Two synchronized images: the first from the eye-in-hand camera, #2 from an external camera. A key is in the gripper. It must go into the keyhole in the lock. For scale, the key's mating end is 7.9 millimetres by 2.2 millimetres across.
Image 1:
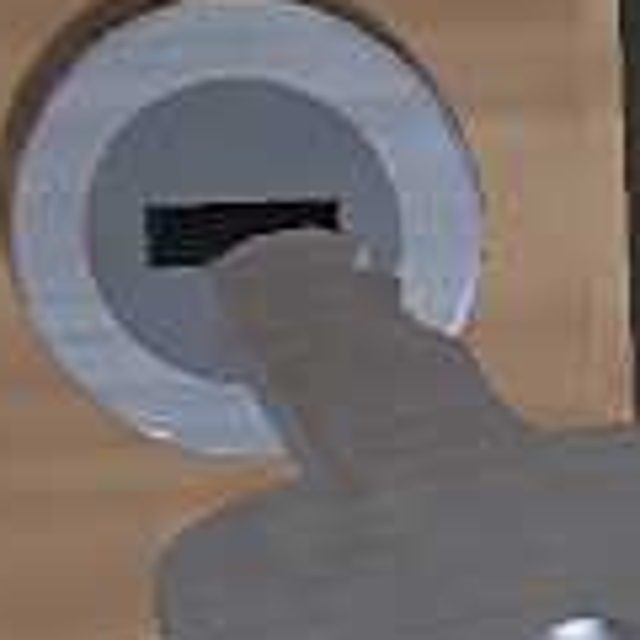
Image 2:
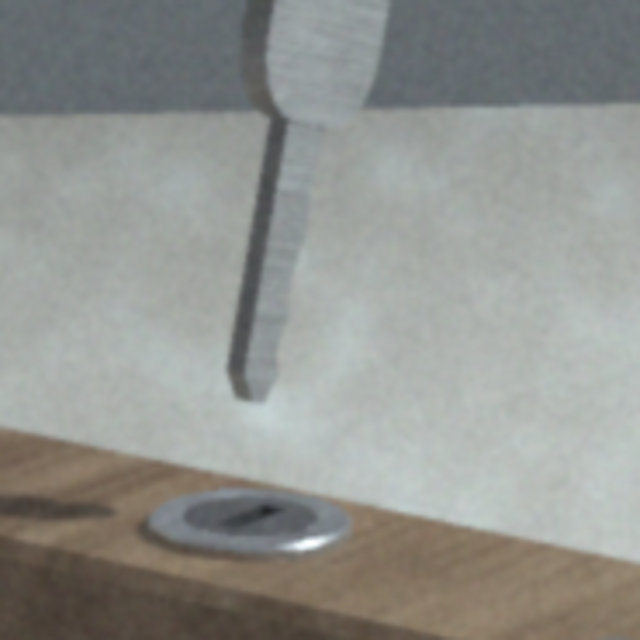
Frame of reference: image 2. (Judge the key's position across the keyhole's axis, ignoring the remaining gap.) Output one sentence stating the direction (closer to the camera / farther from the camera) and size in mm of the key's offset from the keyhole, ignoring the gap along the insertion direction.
The key is 4 mm farther from the camera.
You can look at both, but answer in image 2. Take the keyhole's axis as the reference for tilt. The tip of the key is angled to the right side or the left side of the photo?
It is angled to the left side.
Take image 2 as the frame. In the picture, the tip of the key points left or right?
left
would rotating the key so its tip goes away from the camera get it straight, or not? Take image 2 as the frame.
yes
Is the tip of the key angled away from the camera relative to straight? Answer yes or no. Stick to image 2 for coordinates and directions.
no
